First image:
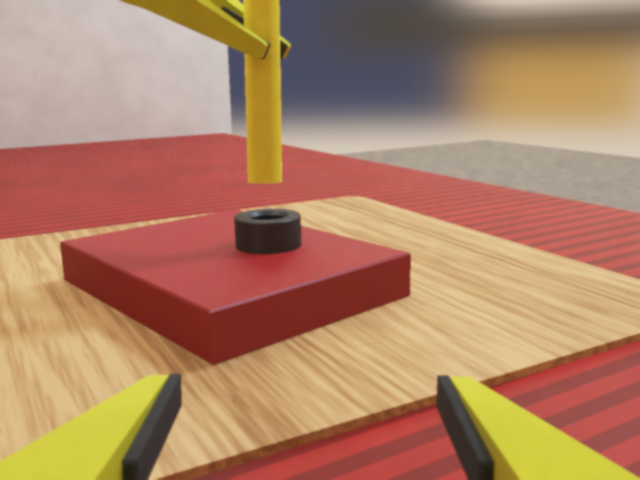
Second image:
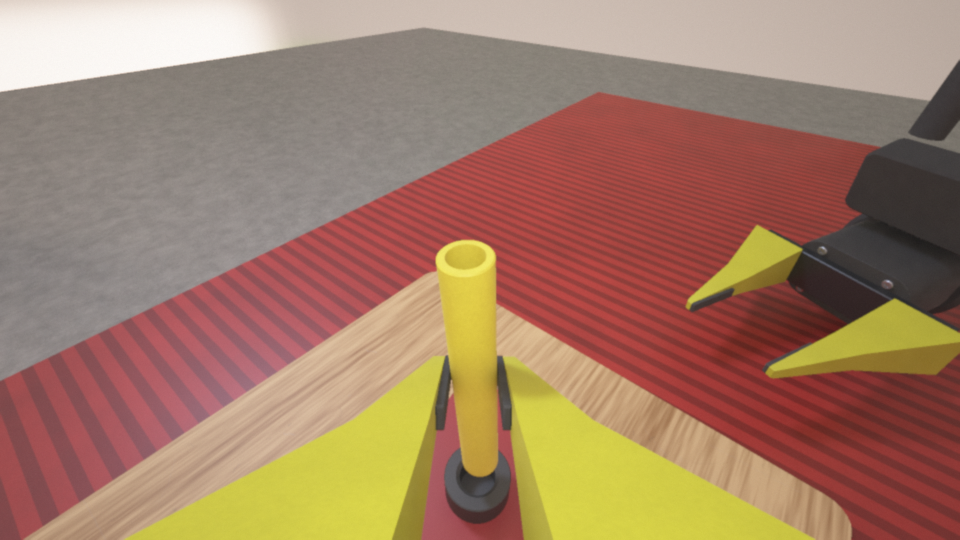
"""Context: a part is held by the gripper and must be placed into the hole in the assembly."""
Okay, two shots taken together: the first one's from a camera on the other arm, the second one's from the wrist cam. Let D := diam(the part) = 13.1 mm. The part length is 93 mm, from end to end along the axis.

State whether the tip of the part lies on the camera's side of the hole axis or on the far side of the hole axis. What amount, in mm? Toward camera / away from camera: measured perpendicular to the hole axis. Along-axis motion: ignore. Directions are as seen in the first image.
Camera's side, 0.7 mm

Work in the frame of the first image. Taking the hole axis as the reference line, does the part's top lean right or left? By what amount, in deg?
Right, 1°

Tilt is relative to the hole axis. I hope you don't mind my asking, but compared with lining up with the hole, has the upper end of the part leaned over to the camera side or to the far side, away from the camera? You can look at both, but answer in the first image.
Far side

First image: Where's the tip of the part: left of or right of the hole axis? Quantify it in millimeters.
Left, 0.4 mm
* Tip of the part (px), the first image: (265, 181)
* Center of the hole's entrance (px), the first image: (267, 215)
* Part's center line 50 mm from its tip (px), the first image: (262, 46)
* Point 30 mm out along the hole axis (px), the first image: (264, 137)
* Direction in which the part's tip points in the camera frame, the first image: [0.01, 0.98, 0.19]
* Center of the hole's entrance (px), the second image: (477, 474)
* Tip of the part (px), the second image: (480, 458)
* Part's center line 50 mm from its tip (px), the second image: (474, 375)
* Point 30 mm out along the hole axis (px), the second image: (478, 434)
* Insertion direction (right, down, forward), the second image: [-0.01, 0.78, 0.63]
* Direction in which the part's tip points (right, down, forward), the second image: [0.03, 0.77, 0.63]
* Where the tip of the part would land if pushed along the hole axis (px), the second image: (479, 474)
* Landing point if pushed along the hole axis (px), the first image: (266, 215)
